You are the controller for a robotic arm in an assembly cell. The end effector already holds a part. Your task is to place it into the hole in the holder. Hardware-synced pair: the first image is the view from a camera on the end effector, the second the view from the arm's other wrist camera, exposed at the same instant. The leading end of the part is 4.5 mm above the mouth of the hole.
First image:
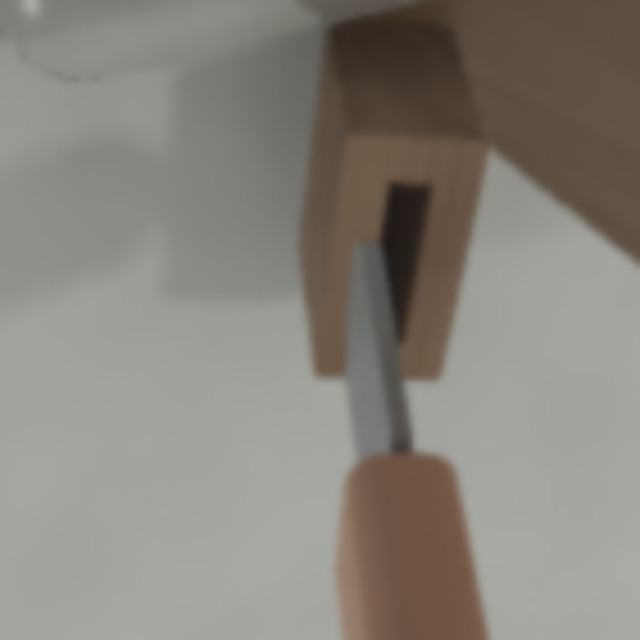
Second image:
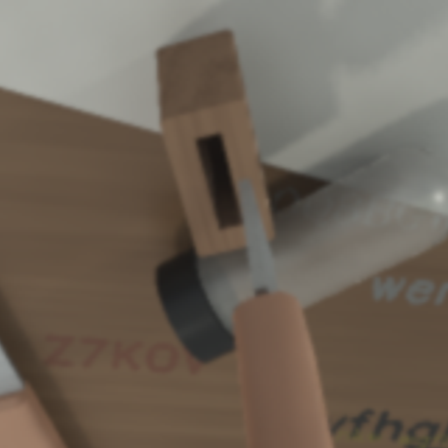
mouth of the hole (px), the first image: x=396, y=266
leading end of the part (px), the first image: x=355, y=272
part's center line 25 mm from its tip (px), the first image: x=377, y=417
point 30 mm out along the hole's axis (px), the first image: x=429, y=428
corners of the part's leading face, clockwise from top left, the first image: x=354, y=243, x=363, y=243, x=357, y=301, x=348, y=301
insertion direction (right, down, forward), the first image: [-0.02, -0.73, 0.68]
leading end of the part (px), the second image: x=252, y=197
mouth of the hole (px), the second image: x=220, y=183
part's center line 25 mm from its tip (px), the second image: x=264, y=278
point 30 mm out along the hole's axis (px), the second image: x=233, y=283
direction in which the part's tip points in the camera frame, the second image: [-0.01, -0.70, 0.71]
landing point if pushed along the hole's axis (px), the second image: x=249, y=184
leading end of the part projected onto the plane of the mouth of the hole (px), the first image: x=352, y=251
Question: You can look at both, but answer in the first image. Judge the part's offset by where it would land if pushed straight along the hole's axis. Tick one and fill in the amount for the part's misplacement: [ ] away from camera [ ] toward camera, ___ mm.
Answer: Toward camera, 3.3 mm
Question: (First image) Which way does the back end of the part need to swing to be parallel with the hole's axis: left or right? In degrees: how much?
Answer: 1° right
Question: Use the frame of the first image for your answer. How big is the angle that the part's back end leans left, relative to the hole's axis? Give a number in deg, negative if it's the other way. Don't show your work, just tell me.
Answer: +1
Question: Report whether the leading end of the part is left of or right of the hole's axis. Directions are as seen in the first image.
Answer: left
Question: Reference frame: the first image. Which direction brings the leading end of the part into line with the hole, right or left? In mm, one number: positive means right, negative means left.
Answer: +4.6
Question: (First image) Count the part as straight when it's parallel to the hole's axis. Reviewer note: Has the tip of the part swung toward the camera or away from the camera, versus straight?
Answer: The tip has swung 2° toward the camera.
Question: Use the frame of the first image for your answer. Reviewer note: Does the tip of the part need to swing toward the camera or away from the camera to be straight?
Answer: The tip needs to swing 2° away from the camera.
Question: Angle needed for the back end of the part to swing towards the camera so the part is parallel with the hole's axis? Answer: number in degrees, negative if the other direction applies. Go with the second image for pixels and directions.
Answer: -2
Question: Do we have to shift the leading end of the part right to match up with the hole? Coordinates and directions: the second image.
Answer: no
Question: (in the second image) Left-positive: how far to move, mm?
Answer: 5.5 mm
